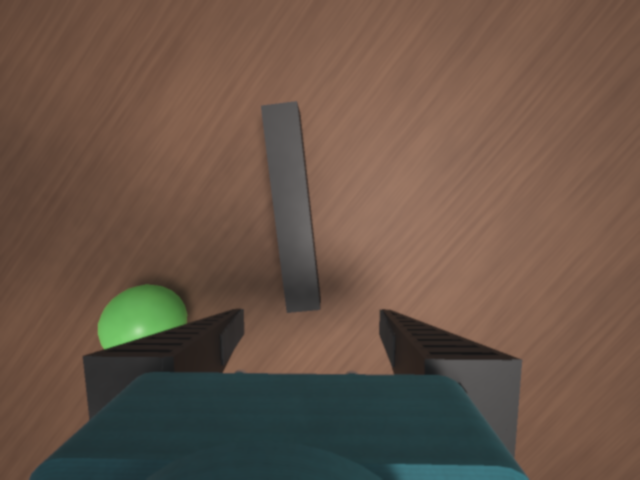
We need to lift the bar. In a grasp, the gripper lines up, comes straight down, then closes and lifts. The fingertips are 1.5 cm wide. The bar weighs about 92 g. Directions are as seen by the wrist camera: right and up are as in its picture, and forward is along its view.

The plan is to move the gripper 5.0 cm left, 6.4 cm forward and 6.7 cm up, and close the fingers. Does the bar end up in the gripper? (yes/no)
no

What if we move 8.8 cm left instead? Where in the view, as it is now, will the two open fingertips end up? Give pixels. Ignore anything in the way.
(92, 321) and (225, 322)

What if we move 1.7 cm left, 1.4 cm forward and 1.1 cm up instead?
(222, 298) and (346, 298)
